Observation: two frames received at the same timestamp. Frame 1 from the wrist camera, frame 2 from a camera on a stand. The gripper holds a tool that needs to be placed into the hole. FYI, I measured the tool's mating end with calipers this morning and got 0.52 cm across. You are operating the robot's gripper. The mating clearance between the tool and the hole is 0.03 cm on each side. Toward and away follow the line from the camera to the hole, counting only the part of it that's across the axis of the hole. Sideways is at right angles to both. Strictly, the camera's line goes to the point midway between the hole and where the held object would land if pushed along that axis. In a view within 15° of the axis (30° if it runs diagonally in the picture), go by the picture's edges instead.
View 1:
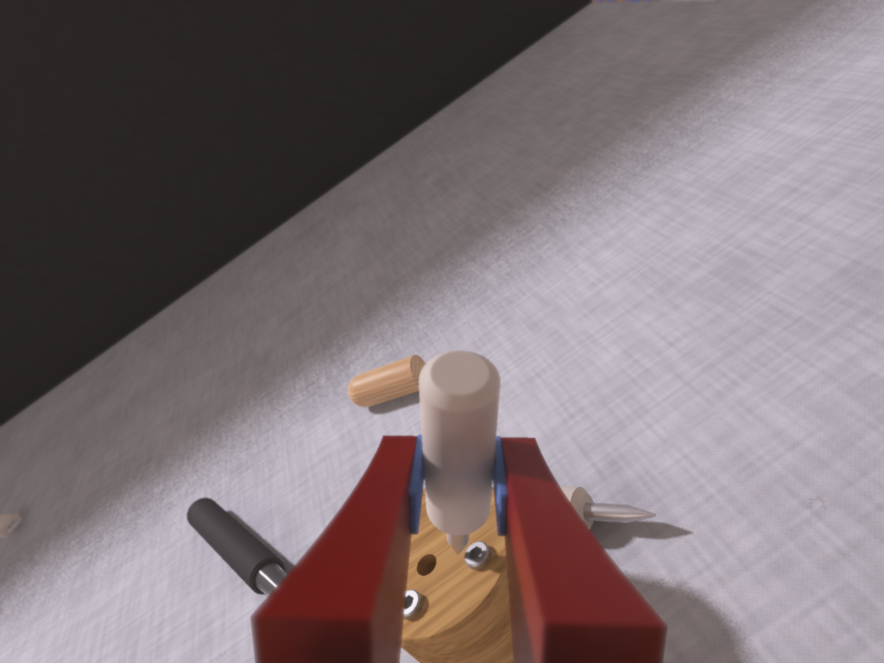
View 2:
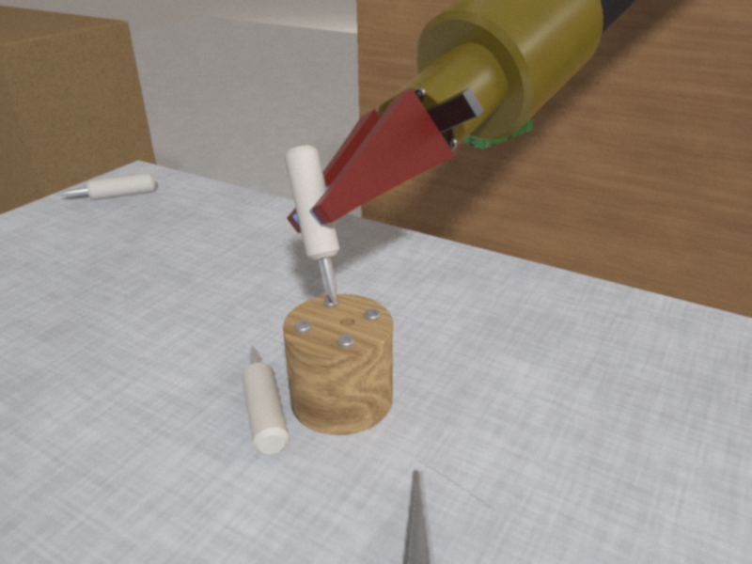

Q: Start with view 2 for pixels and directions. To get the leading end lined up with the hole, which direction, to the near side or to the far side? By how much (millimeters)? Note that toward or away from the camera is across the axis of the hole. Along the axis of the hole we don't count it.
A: 9.1 mm to the near side
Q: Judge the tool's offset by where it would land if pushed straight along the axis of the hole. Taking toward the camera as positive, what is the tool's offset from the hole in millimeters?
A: -9.1 mm
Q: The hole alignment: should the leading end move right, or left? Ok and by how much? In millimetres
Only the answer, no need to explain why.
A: 4.7 mm right
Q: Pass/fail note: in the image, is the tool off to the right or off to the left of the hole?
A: Off to the left
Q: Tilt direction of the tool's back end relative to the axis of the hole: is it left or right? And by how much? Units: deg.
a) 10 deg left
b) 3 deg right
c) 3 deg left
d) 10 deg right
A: a
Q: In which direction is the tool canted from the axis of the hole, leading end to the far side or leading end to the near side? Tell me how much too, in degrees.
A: 29 deg to the near side
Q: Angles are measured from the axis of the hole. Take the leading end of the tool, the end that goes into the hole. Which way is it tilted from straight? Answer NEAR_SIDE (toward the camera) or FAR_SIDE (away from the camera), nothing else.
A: NEAR_SIDE
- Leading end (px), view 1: (457, 553)
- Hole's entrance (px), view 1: (426, 564)
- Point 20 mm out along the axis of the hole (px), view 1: (381, 521)
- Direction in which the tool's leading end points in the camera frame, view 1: [0.01, 0.71, 0.70]
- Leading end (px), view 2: (335, 305)
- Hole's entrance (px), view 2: (347, 321)
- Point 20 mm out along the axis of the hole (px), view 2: (345, 279)
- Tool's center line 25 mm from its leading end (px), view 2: (321, 245)
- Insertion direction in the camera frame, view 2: [0.00, 0.85, 0.53]
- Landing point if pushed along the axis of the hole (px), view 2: (335, 309)
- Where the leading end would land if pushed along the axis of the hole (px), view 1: (462, 558)
